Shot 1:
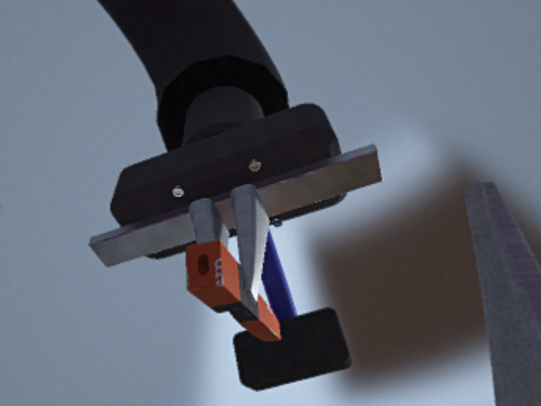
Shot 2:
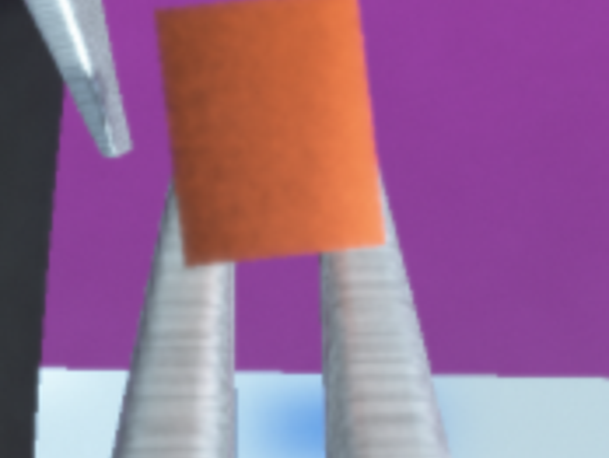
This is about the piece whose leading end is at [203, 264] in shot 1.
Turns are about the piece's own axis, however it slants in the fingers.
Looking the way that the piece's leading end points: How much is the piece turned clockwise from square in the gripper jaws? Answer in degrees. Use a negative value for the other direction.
-6

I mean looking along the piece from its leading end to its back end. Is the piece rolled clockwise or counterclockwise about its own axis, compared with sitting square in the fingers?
clockwise
